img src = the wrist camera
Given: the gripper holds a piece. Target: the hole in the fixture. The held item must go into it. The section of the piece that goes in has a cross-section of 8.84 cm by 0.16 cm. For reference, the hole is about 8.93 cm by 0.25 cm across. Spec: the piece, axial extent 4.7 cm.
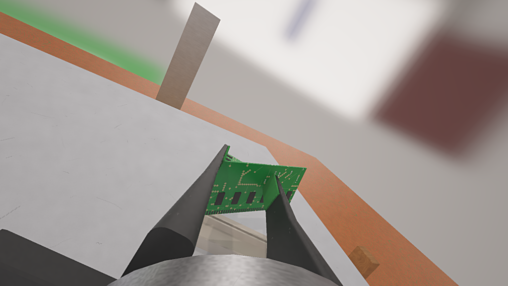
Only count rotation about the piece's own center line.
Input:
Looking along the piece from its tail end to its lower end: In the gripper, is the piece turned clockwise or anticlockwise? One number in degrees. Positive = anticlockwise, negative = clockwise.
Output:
30
